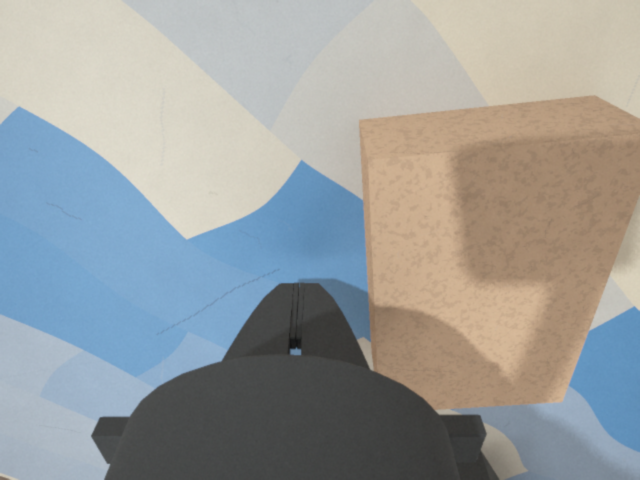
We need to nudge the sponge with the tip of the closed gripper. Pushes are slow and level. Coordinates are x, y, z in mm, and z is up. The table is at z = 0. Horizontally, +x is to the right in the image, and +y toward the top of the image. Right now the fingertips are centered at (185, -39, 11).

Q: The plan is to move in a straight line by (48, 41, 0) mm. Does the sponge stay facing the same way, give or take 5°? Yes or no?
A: No

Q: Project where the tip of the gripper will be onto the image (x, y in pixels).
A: (446, 191)

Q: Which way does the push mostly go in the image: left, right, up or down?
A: right
